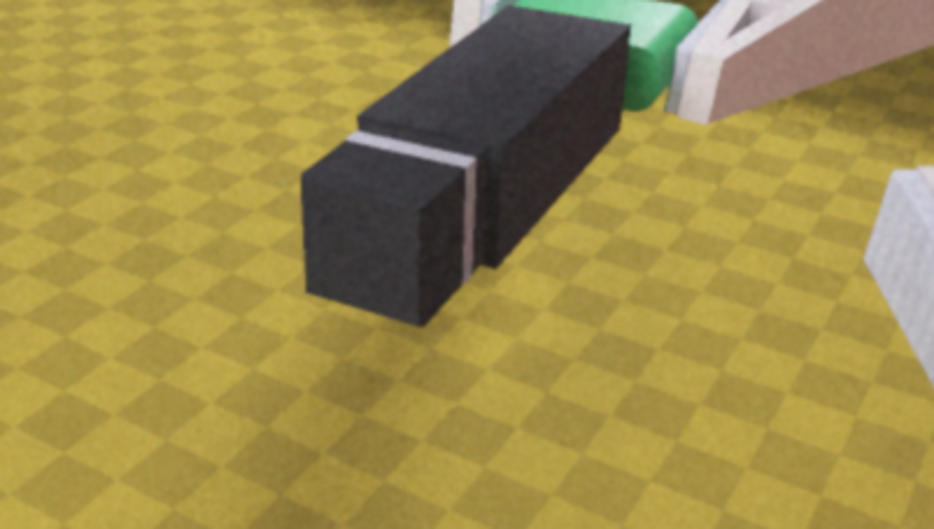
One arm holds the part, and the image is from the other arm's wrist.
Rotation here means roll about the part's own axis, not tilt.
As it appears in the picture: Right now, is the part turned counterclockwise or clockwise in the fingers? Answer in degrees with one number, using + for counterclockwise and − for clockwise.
5
